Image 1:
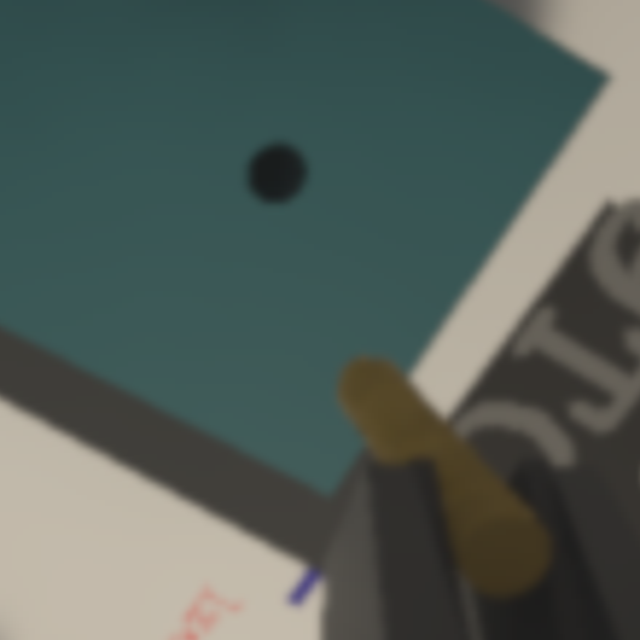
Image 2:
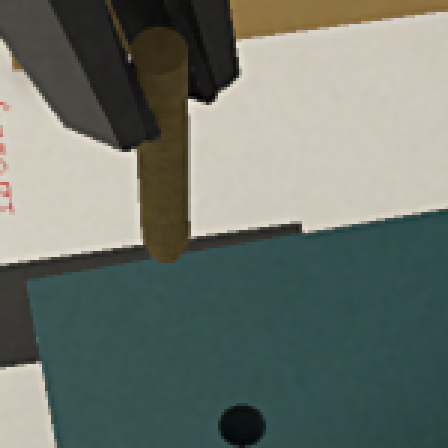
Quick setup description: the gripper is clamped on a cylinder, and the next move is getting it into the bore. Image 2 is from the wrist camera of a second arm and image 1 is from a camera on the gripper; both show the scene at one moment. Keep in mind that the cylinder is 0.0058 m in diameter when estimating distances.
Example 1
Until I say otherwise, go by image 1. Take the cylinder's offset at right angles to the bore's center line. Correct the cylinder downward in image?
No

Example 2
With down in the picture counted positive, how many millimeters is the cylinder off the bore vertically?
12 mm

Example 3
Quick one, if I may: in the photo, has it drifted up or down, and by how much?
Down, 12 mm

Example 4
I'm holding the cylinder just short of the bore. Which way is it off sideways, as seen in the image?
Right.

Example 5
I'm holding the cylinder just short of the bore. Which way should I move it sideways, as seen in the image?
Left.

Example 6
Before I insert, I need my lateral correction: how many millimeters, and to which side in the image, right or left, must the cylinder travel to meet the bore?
2 mm, left
